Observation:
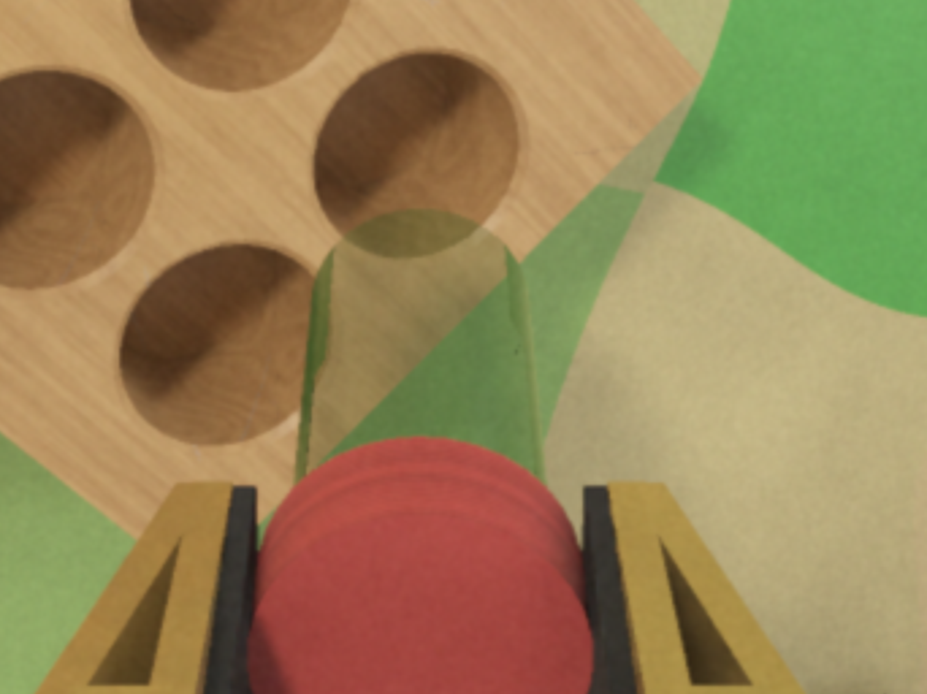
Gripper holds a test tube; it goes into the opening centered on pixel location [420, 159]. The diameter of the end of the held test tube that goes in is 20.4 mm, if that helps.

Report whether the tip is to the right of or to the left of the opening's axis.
Left
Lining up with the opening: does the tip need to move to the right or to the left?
Right
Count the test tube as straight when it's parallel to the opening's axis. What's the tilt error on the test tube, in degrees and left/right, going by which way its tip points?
20° right
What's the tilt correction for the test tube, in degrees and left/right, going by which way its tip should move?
20° left
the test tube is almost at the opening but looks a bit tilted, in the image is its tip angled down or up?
its tip is angled up.
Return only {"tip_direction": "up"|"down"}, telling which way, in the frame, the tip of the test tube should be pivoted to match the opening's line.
{"tip_direction": "down"}
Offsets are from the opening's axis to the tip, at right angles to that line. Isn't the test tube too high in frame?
No
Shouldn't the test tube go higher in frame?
Yes
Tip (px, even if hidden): [420, 301]
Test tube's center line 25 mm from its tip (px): [420, 448]
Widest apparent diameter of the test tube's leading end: 195 px
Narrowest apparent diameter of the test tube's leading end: 171 px
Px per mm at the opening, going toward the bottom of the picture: 8.8
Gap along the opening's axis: 25.7 mm
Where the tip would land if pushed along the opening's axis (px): [336, 202]
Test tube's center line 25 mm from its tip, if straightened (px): [522, 422]
